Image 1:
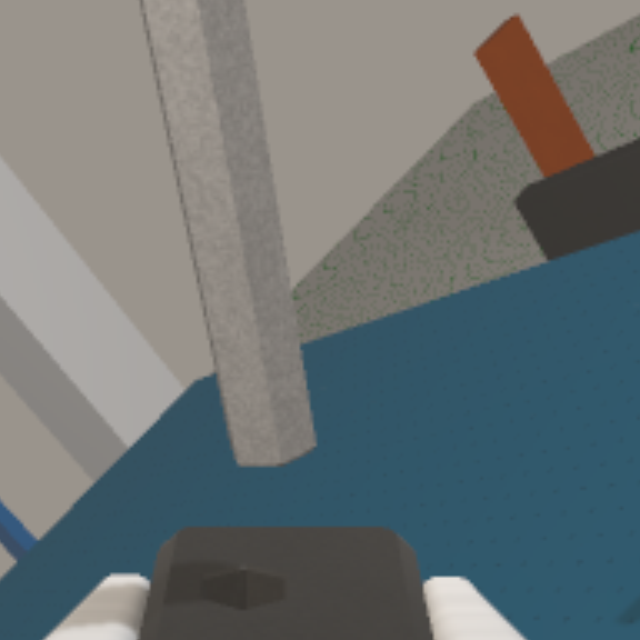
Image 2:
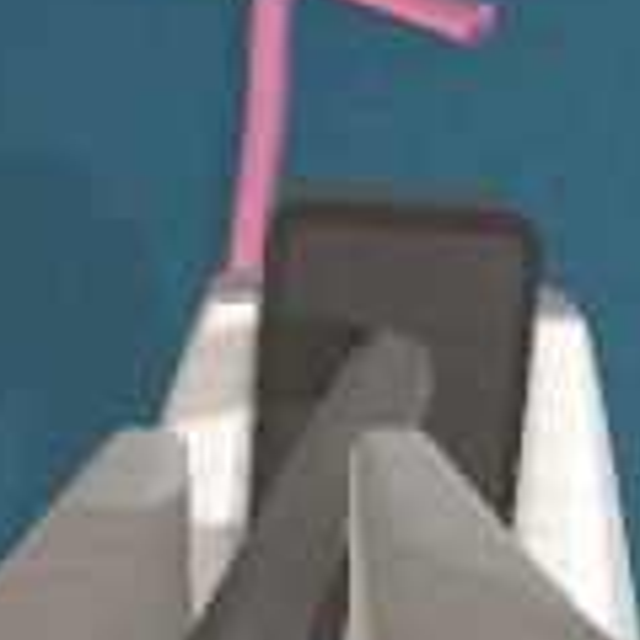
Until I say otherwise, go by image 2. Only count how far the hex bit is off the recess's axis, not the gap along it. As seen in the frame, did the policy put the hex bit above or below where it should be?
Above
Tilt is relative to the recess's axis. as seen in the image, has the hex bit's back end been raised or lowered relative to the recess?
it's been lowered.
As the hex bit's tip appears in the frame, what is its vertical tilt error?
Tip tilted up
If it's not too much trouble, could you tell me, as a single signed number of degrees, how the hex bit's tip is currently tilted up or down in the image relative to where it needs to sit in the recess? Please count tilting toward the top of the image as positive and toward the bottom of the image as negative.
+2°
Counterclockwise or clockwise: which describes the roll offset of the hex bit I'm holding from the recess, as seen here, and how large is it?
Counterclockwise, 11°.
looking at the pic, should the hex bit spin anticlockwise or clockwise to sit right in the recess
clockwise
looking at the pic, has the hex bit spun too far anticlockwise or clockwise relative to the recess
anticlockwise
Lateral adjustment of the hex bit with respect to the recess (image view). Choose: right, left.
Left
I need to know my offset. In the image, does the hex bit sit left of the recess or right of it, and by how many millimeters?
Right of it, 2.8 mm
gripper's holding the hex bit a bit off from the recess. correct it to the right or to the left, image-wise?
to the left
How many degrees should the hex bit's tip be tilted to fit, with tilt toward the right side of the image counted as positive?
-10°
